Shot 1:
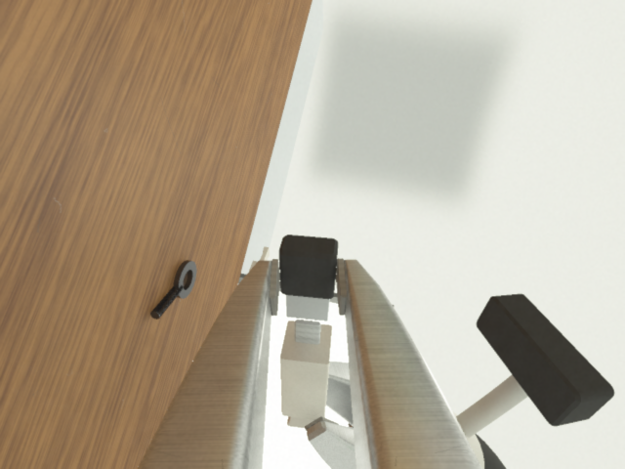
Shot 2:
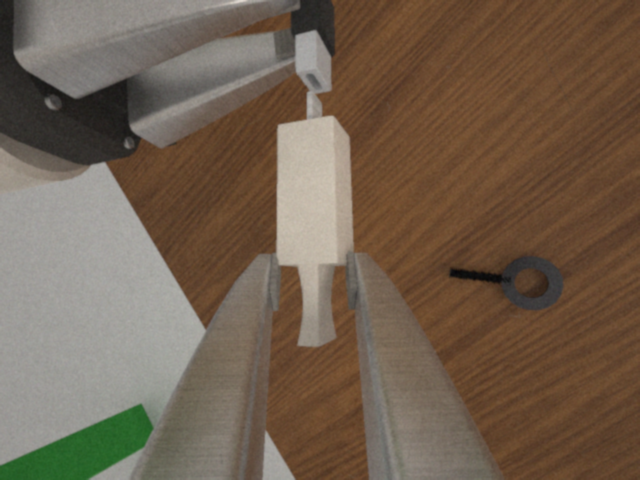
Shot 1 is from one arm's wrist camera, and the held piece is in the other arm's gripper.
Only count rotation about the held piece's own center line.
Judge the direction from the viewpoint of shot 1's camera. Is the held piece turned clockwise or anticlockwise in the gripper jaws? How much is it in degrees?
clockwise, 21.0°
